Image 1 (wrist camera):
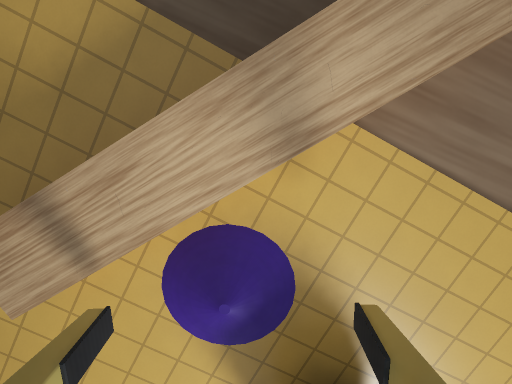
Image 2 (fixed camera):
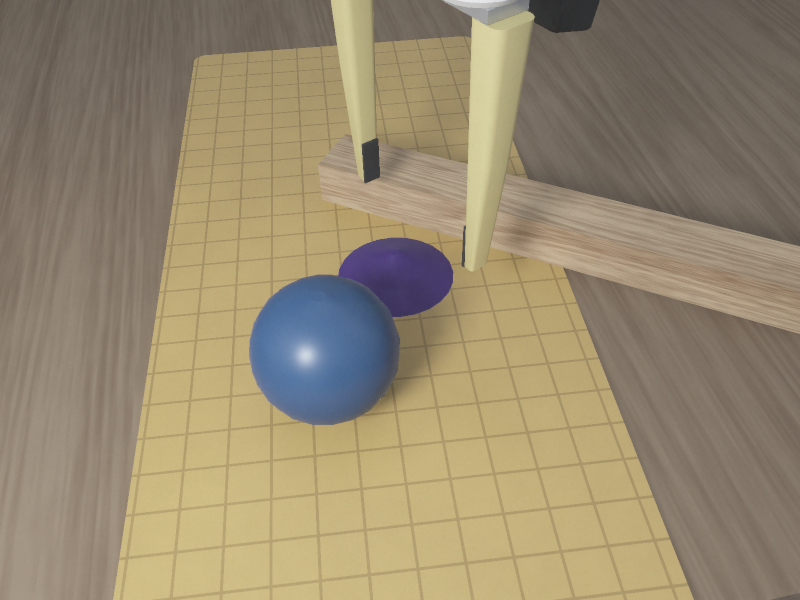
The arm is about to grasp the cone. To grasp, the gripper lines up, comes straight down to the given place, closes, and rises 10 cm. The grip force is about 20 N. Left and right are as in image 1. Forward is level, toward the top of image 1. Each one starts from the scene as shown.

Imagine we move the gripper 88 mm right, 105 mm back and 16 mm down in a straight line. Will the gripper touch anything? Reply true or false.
true

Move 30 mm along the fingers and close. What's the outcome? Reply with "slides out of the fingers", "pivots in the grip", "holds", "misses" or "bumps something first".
slides out of the fingers

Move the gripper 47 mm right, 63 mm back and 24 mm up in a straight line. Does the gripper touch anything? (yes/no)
no

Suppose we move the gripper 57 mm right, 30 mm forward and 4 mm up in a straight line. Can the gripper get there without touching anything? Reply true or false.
true
